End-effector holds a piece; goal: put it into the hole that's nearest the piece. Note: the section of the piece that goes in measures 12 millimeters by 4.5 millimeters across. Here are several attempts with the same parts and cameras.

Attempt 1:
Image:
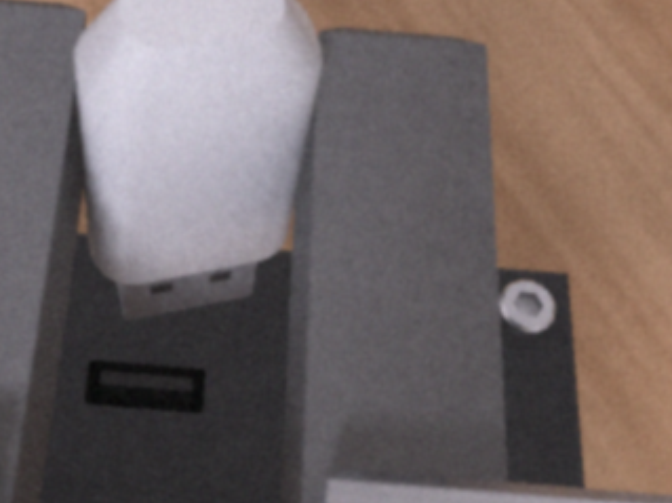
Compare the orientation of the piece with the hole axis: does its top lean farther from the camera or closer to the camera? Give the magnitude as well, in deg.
0.0°
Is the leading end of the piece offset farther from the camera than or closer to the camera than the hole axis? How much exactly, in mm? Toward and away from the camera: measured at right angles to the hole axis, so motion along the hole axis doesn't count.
farther, 1.5 mm
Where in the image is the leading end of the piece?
x=183, y=287
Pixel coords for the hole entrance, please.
x=145, y=386
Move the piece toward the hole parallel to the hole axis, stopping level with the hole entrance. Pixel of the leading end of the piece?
x=178, y=373

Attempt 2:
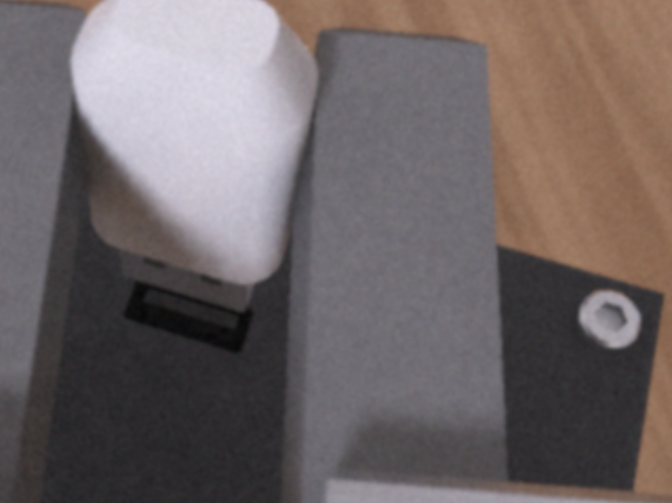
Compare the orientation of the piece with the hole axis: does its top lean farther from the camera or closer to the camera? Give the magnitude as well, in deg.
0.0°
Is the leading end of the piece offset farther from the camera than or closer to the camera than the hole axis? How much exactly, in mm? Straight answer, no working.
closer, 0.2 mm
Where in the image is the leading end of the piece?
x=190, y=272
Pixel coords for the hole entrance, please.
x=188, y=313
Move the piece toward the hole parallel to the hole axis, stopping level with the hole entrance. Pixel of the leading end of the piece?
x=188, y=315

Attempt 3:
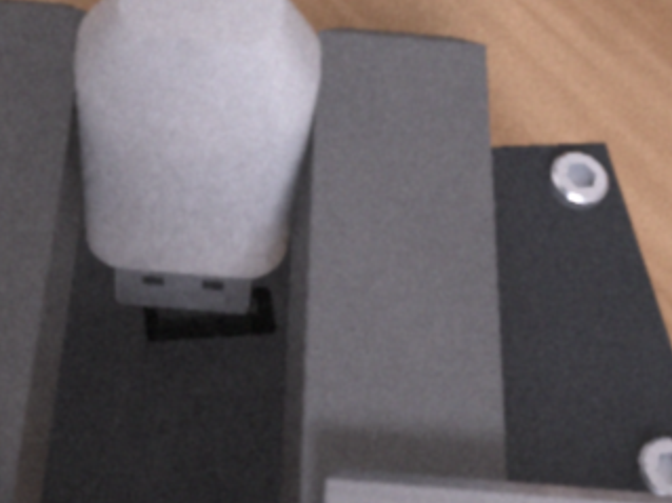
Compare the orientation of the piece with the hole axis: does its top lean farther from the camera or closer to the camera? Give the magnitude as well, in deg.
closer, 2.4°
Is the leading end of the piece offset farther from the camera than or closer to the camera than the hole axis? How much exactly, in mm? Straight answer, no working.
farther, 0.2 mm
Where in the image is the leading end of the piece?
x=183, y=287
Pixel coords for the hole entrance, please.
x=209, y=313
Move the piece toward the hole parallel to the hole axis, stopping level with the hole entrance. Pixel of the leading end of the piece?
x=179, y=302

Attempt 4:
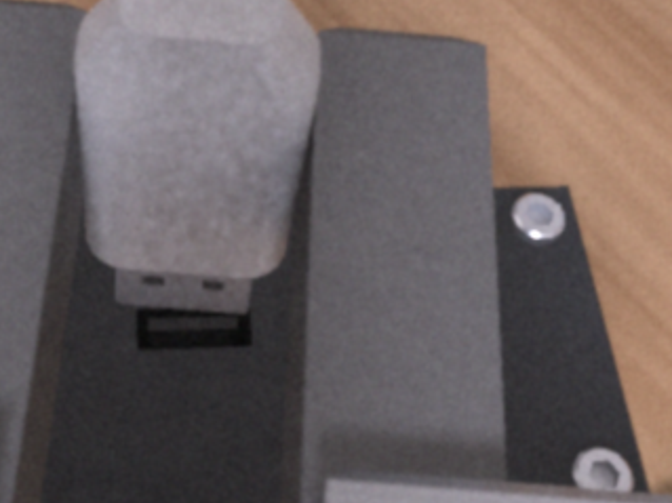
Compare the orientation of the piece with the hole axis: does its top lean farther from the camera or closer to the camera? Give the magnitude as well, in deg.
closer, 4.2°
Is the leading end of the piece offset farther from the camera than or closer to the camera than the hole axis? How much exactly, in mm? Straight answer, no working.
closer, 6.9 mm
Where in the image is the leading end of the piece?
x=183, y=287
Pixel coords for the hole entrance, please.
x=194, y=327
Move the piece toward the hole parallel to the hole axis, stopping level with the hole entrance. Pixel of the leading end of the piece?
x=172, y=385

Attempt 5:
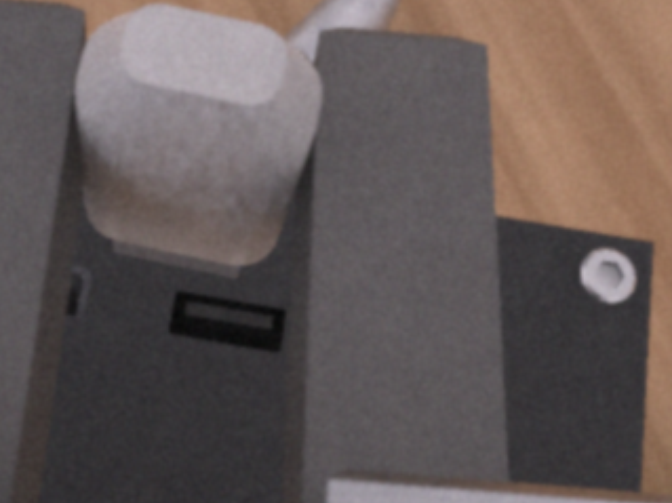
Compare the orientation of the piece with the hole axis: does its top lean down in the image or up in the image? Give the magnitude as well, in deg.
up, 0.2°
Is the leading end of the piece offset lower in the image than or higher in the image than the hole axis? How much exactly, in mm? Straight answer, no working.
higher, 2.3 mm
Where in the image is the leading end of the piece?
x=179, y=243
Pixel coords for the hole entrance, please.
x=227, y=321
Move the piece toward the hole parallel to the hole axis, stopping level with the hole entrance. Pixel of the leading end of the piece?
x=181, y=300

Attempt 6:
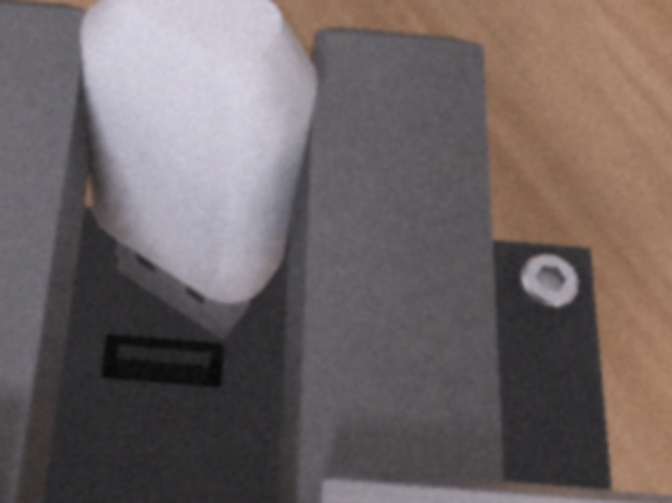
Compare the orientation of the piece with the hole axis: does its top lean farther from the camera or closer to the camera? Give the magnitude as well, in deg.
0.0°
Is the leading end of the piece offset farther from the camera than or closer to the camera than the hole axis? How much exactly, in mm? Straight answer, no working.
farther, 0.1 mm
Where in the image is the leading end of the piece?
x=183, y=287
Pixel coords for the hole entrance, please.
x=163, y=360
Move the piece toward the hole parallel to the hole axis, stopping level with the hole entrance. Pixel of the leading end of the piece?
x=178, y=360

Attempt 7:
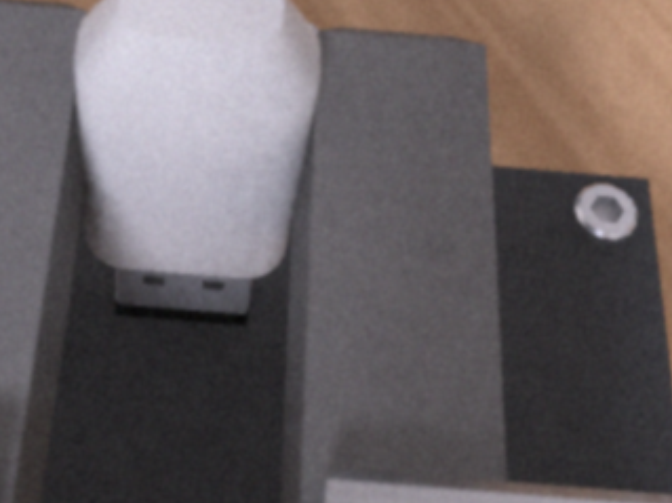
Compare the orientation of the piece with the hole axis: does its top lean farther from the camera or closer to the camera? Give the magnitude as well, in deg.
0.0°
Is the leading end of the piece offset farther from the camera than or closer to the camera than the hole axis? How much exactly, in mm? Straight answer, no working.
0.0 mm
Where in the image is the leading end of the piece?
x=183, y=287
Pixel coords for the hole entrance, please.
x=182, y=296
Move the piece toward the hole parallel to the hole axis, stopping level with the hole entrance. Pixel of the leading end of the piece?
x=182, y=296

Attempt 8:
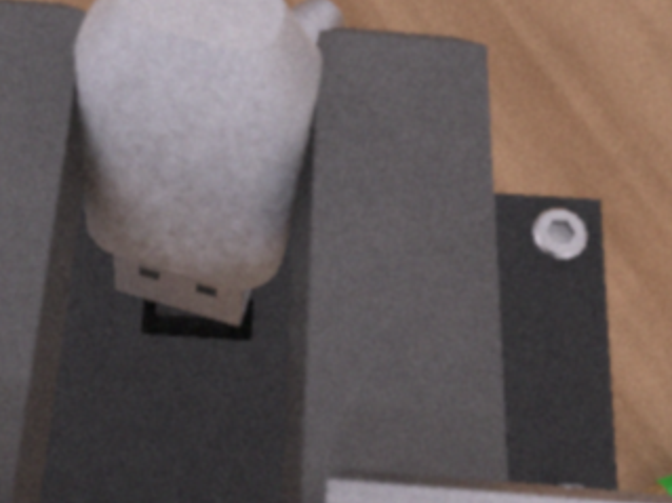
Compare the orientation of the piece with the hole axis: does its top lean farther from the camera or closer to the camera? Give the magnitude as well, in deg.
farther, 6.1°
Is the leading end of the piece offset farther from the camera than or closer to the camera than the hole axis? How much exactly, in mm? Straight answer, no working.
closer, 5.6 mm
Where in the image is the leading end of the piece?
x=183, y=287
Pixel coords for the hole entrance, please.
x=197, y=316
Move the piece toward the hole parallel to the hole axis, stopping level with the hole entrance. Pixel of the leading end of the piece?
x=191, y=366
